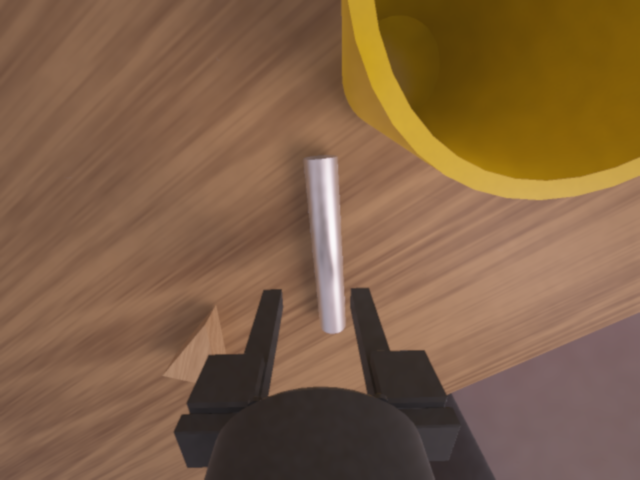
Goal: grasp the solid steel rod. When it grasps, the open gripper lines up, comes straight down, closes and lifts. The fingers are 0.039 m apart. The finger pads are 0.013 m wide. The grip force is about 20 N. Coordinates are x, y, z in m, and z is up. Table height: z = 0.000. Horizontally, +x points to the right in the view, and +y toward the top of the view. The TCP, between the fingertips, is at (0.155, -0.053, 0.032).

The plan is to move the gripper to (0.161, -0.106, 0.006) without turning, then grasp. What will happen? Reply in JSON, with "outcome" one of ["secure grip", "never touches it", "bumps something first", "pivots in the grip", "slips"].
{"outcome": "never touches it"}

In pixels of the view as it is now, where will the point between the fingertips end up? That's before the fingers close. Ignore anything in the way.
(324, 333)
